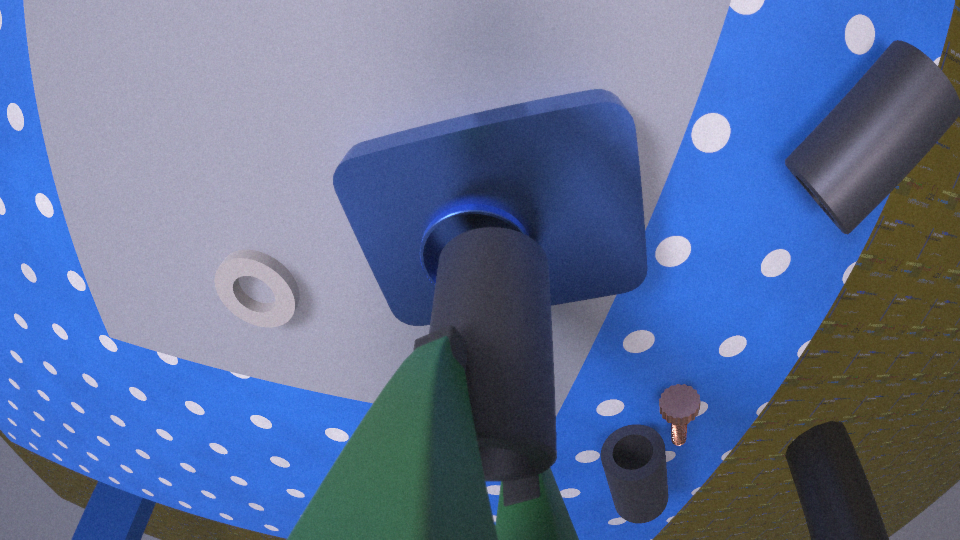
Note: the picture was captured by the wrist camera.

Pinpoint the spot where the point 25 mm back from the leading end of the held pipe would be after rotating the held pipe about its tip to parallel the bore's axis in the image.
(491, 314)
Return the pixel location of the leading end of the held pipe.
(493, 267)
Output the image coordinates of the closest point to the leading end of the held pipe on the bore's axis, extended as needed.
(474, 276)
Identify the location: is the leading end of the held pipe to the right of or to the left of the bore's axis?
Right
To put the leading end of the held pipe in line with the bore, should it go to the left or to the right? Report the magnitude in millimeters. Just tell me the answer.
Left, 6.8 mm
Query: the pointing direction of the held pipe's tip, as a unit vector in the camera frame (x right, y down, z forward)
[0.05, -0.75, 0.66]
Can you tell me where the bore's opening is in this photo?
(475, 259)
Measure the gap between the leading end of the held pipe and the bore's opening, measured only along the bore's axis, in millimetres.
10.4 mm
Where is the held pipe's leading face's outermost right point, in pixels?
(547, 270)
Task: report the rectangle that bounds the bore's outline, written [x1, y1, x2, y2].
[423, 214, 528, 299]
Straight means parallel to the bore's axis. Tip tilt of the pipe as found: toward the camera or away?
As found, the tip is tilted 11° toward the camera.
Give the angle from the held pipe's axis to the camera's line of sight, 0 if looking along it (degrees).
48 degrees
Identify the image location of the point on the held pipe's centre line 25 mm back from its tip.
(491, 323)
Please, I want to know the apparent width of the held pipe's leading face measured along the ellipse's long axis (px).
110 px
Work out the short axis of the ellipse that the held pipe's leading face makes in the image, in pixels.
73 px
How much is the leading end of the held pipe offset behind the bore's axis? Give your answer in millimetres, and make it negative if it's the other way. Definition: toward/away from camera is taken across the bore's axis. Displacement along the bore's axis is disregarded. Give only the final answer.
-4.7
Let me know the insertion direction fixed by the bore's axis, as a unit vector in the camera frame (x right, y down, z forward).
[0.05, -0.61, 0.79]
